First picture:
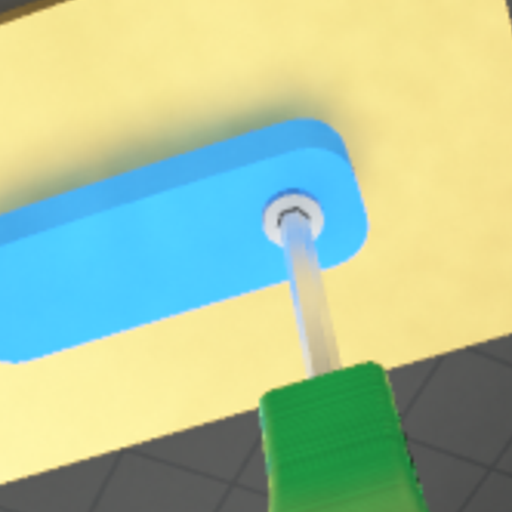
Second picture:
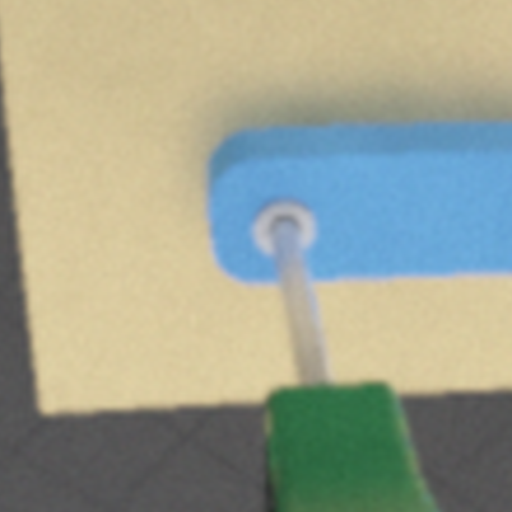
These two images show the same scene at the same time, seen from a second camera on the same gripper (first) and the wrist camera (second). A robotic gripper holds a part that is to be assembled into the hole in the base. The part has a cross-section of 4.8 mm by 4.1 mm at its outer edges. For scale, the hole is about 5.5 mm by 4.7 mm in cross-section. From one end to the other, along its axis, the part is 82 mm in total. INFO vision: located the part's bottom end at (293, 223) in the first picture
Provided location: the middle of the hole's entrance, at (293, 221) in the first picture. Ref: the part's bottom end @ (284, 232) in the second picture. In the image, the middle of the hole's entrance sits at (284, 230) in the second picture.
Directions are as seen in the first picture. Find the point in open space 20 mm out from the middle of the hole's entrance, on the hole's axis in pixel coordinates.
(307, 290)

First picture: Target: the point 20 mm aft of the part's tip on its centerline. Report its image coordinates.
(308, 292)

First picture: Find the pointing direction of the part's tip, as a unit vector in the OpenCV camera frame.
[-0.05, -0.63, 0.77]

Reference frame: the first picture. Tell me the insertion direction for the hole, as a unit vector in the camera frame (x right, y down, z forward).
[-0.05, -0.63, 0.77]

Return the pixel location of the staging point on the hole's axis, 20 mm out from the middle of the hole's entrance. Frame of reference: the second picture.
(299, 300)

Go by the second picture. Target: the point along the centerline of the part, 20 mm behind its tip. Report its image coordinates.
(299, 302)

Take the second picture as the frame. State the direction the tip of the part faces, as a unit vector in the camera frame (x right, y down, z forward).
[-0.05, -0.63, 0.77]

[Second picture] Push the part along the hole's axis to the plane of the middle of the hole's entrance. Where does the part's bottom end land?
(284, 230)

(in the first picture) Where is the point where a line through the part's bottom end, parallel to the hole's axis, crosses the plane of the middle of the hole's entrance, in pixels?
(293, 221)

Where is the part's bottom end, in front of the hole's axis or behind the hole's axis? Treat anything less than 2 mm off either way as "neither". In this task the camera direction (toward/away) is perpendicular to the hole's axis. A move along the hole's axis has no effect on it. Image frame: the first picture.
neither
